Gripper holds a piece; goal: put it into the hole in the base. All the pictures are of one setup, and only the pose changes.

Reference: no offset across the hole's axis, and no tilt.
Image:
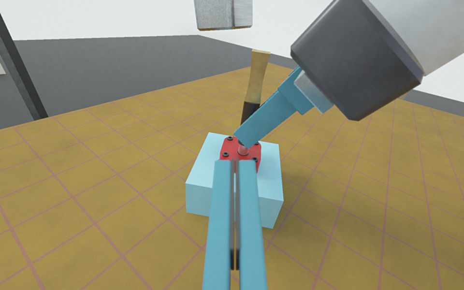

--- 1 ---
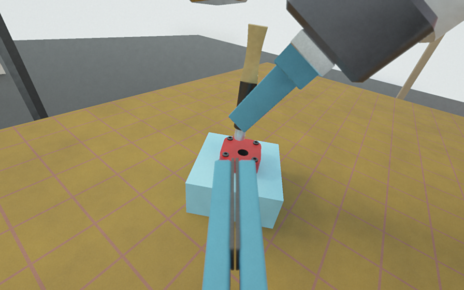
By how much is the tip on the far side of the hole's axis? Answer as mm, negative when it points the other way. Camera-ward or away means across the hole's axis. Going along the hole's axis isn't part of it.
0.3
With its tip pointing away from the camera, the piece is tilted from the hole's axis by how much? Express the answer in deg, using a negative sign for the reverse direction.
0

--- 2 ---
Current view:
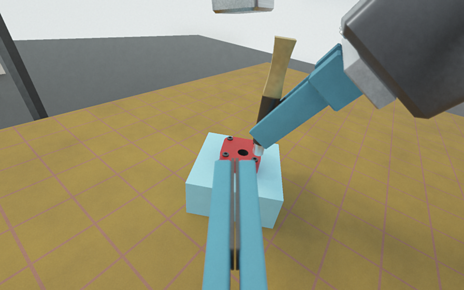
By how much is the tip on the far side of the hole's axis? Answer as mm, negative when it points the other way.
-10.8
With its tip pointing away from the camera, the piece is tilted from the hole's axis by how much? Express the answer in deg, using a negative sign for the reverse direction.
1

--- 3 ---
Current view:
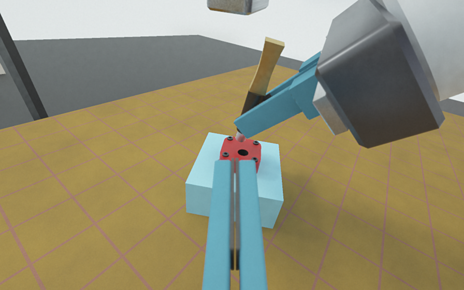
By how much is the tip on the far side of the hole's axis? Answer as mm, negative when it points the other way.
6.0
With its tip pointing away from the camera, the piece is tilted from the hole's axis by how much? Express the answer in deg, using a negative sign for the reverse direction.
10

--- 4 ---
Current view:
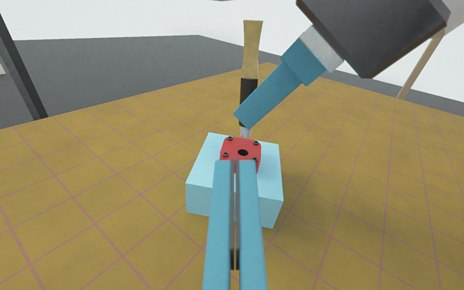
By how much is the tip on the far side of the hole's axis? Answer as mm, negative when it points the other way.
1.8

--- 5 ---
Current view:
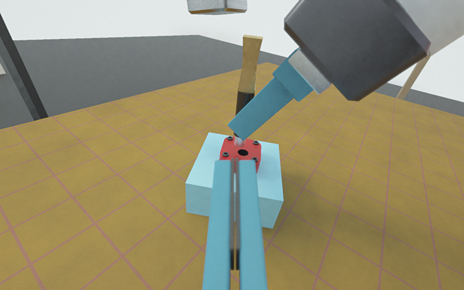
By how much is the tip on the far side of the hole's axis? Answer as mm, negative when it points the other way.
-0.5
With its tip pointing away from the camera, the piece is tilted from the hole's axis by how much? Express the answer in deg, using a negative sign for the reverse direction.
3

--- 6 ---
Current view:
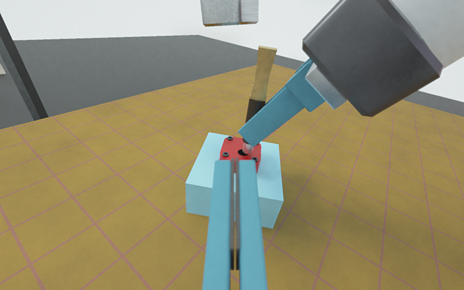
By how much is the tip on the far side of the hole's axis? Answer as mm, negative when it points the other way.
-0.5
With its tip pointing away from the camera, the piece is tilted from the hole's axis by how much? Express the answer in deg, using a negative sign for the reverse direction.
0
